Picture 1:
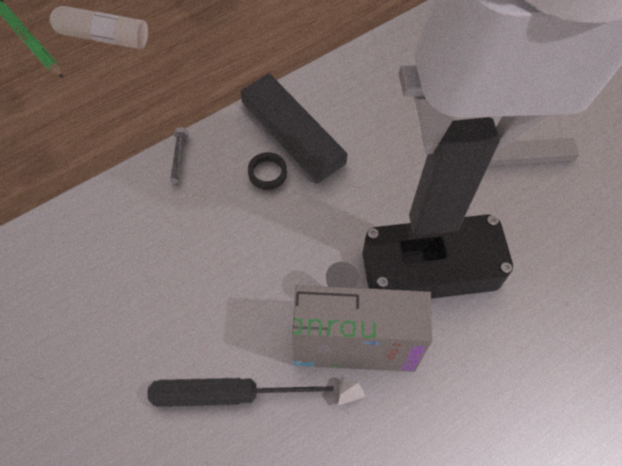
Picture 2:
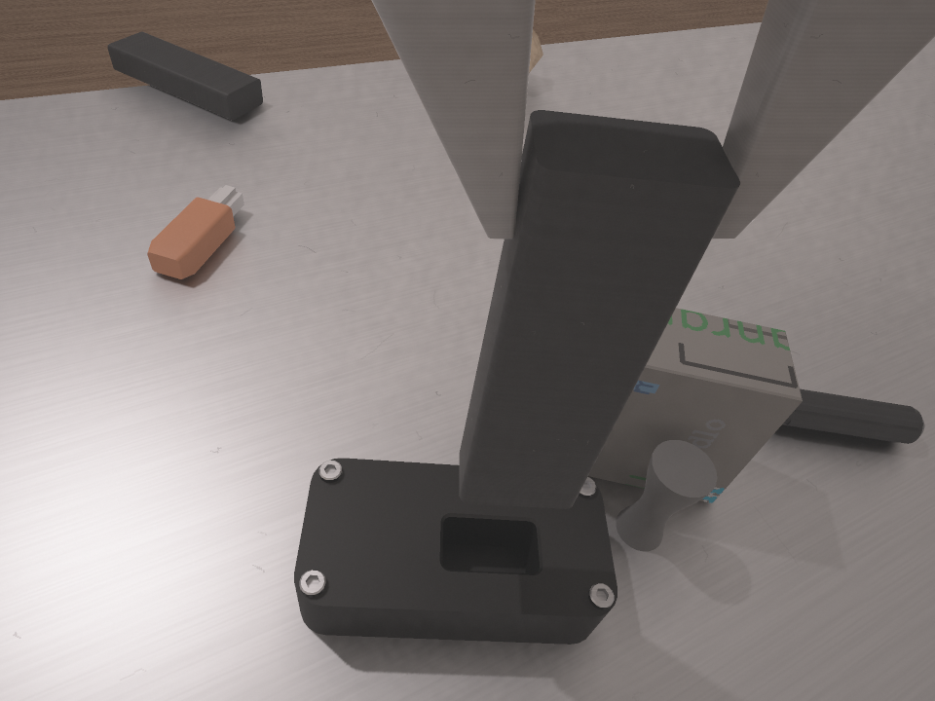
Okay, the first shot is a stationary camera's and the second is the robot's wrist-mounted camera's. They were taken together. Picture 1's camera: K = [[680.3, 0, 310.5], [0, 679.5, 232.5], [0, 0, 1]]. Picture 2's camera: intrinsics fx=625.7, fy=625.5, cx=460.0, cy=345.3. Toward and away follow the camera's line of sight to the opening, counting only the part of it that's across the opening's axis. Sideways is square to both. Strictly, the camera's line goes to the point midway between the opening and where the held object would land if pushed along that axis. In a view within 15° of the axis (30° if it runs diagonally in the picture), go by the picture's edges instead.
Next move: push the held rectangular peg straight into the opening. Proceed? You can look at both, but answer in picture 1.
Yes. It's lined up and straight, so slide it straight in.
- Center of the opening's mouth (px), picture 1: (423, 248)
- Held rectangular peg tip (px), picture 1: (433, 221)
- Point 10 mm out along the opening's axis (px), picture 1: (426, 242)
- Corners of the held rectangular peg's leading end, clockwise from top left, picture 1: (408, 212), (453, 207), (459, 230), (413, 236)
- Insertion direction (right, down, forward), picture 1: [-0.01, 0.45, 0.89]
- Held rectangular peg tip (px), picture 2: (515, 476)
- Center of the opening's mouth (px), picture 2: (491, 543)
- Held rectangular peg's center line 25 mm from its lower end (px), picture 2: (536, 418)
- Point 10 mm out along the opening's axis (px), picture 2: (496, 528)
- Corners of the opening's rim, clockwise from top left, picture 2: (443, 515), (536, 520), (541, 572), (442, 568)
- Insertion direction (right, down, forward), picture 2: [-0.12, 0.66, 0.74]
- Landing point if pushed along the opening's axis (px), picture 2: (491, 543)
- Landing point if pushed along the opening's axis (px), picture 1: (423, 249)
